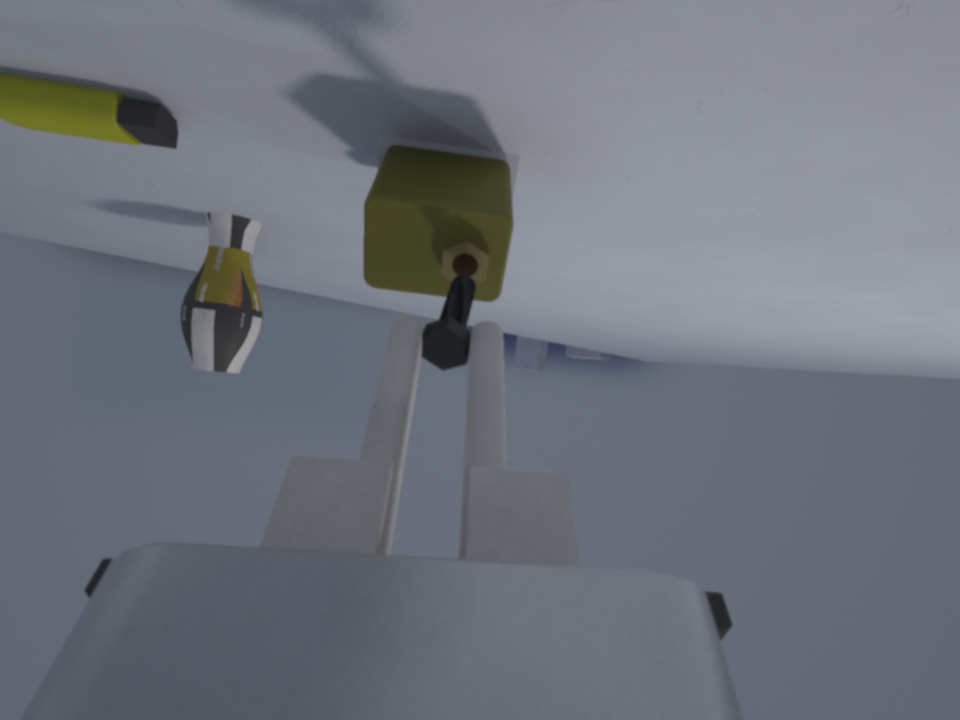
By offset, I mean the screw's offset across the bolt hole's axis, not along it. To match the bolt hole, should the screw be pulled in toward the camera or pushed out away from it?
Pulled in
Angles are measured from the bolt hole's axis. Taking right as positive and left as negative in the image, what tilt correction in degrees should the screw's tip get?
-6°
